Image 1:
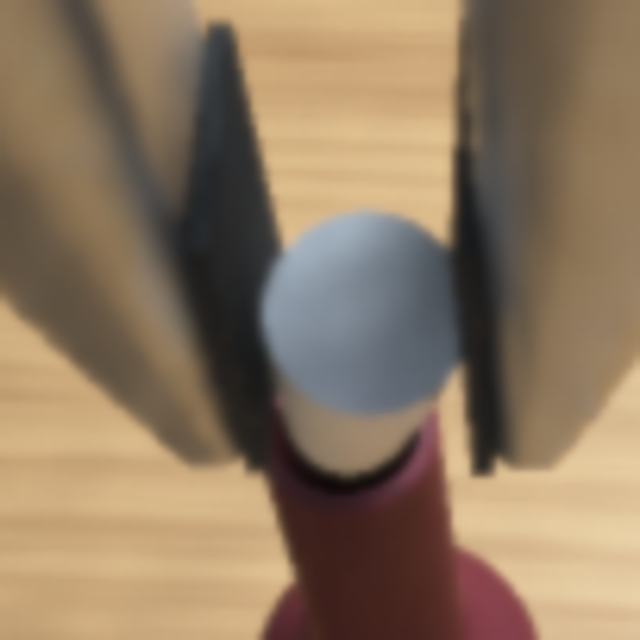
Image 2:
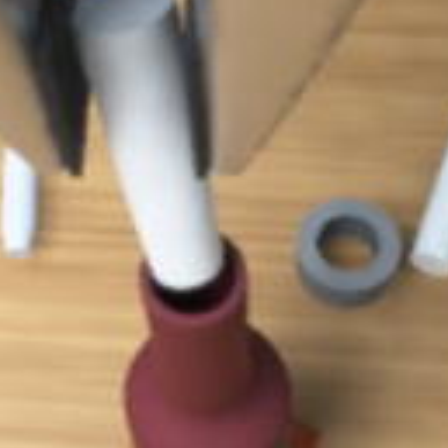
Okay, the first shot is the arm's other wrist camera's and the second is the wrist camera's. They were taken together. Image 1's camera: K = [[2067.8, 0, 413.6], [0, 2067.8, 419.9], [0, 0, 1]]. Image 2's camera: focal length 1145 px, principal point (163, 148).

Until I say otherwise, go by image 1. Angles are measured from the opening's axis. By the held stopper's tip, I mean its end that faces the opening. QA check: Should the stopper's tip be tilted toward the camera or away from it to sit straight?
The tip should be tilted 22° toward the camera.

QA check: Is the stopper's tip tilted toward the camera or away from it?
The tip is tilted 22° away from the camera.

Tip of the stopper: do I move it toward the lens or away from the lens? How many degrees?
Toward the lens, 22°

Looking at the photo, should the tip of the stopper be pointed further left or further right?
It should be pointed further right.

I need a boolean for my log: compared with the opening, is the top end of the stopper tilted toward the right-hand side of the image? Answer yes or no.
yes
